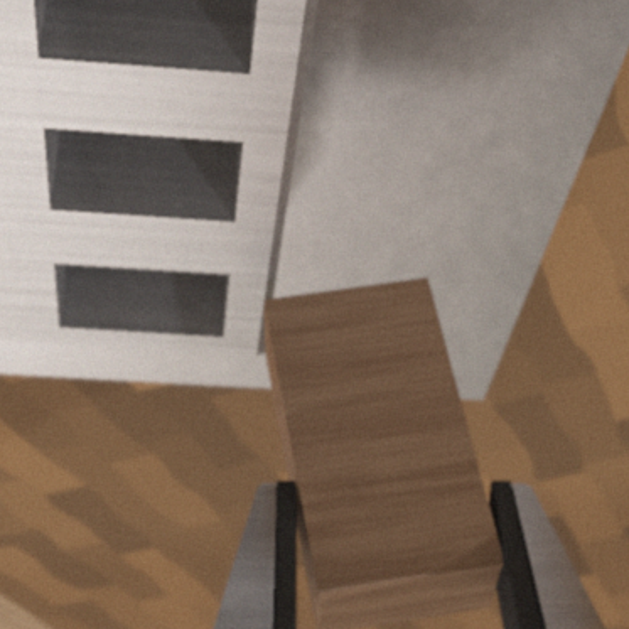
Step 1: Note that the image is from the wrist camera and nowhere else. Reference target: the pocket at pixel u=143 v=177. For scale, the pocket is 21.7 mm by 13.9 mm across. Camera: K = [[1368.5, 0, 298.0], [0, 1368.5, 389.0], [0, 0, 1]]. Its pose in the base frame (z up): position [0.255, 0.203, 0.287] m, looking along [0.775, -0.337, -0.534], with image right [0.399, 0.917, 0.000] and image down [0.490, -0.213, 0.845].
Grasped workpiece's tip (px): [344, 316]
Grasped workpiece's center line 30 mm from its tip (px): [392, 530]
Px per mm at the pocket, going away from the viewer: 5.9
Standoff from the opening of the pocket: 4 mm
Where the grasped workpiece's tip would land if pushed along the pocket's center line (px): [343, 293]
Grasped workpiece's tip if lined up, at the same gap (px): [141, 202]
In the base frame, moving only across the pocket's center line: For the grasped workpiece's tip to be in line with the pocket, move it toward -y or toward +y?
-y
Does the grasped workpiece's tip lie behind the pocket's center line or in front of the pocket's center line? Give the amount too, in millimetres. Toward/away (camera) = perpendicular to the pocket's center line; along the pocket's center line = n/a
Behind, 21 mm
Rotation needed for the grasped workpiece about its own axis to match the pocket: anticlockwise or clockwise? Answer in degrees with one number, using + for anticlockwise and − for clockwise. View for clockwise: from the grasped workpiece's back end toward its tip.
-6
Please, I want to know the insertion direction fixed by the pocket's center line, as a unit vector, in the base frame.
[0.00, 0.00, -1.00]
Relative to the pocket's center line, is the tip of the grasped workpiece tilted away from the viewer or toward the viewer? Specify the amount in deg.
0°
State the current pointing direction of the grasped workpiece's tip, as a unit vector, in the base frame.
[-0.08, -0.15, -0.99]
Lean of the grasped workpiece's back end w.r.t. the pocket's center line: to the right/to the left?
Right
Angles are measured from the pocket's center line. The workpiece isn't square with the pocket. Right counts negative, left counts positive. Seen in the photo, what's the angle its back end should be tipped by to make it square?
10°
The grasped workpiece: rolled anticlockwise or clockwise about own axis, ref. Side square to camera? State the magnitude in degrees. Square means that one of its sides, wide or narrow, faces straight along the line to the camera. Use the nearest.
Clockwise, 9°
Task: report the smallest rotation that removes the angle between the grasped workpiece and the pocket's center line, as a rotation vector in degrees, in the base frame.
[8, -4, 0]
